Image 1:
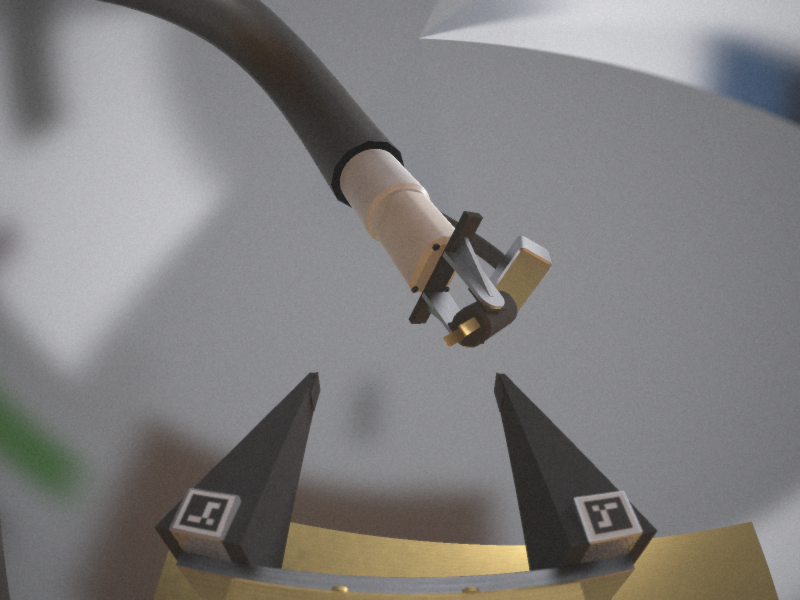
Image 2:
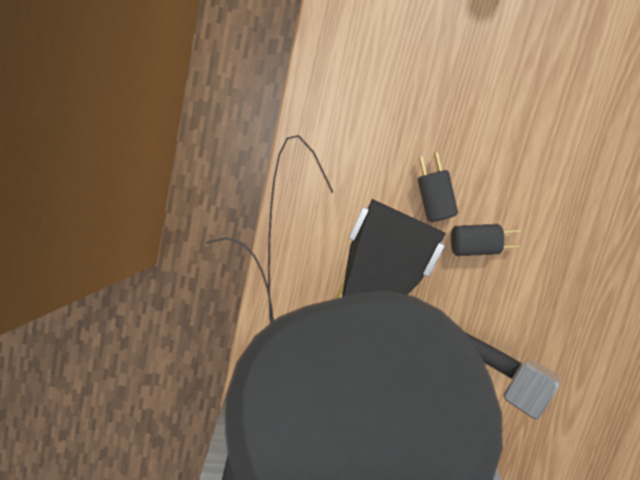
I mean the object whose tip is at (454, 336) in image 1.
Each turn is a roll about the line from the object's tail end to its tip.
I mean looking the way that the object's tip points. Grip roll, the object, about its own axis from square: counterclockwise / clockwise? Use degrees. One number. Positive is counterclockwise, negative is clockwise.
18
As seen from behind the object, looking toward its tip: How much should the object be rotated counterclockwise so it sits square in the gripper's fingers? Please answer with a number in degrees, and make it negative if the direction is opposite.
-18
